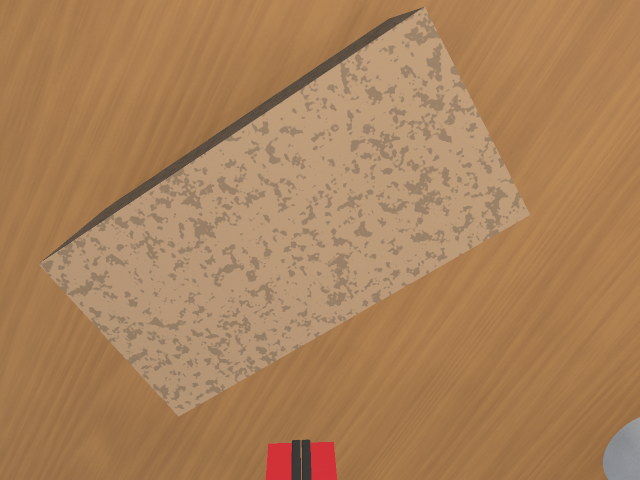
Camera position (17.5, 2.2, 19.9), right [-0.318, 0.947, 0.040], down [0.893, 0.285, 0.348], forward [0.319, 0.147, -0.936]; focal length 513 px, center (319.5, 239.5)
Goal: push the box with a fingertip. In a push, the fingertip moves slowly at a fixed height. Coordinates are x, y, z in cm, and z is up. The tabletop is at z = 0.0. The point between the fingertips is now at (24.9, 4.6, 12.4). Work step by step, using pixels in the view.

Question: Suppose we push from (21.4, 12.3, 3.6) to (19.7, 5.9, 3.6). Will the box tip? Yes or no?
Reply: Center of mass: (286, 211)
Path: (538, 260) to (385, 156)
The push is 3.6 cm up, and the edge of the base is 3.9 cm past the center of mass.
Tipping takes table friction over about 1.1, and most tables have less.
Answer: No
